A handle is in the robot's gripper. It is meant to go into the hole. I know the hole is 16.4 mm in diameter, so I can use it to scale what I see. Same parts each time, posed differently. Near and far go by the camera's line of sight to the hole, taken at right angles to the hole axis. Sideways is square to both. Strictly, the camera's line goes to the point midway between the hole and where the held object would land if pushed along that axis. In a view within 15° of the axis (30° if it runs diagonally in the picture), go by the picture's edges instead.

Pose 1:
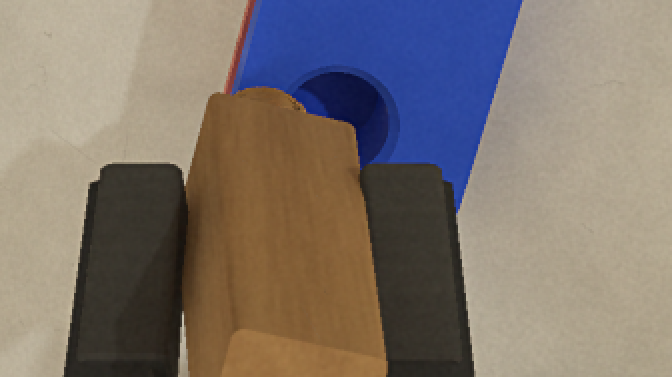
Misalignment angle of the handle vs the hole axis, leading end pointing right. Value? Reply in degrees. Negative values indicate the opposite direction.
-2
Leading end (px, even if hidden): (260, 134)
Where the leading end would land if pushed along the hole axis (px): (260, 130)

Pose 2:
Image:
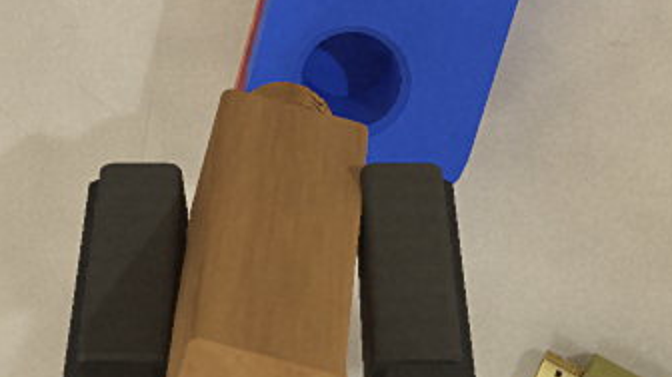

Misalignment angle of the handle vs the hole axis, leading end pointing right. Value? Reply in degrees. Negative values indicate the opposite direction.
2

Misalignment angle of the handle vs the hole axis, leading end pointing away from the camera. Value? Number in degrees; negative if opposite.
1
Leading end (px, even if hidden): (283, 129)
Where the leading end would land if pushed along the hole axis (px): (283, 103)

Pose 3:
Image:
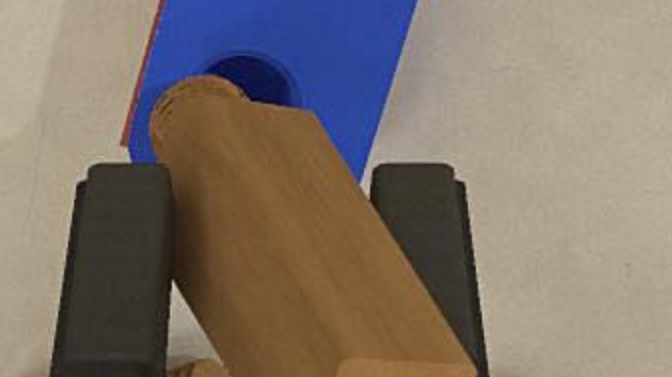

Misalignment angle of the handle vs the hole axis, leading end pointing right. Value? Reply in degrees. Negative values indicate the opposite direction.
-14

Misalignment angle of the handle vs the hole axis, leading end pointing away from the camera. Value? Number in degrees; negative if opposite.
-3
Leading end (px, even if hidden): (199, 122)
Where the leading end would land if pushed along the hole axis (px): (200, 104)

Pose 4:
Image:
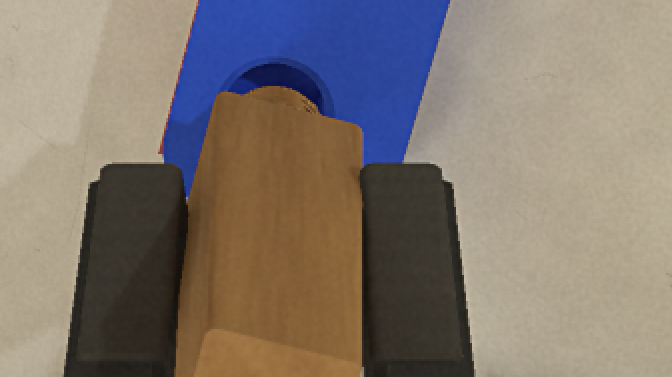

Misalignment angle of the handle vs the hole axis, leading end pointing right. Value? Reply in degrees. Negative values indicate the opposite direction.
0

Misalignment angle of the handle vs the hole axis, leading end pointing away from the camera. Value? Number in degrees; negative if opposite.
0
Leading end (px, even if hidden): (273, 134)
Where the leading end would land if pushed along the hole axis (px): (274, 115)

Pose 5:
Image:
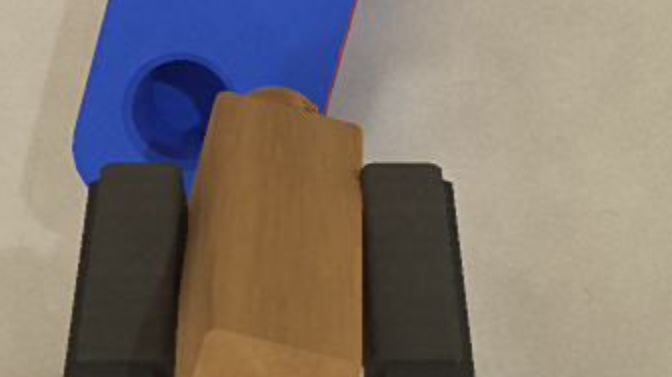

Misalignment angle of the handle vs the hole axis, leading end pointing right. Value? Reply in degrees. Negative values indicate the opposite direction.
-7

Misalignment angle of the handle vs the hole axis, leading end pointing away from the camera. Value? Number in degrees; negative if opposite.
-2
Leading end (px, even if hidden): (273, 134)
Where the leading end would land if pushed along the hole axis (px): (278, 121)

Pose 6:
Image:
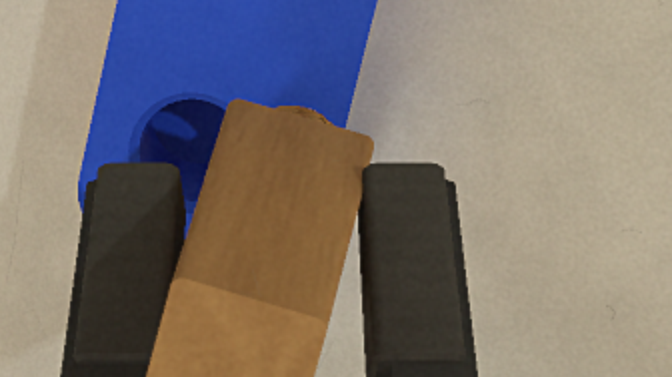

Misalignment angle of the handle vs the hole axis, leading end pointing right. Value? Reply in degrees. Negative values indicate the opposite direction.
5

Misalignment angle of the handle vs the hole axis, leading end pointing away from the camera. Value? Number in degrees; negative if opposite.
5
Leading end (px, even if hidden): (292, 155)
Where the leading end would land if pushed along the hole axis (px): (292, 150)
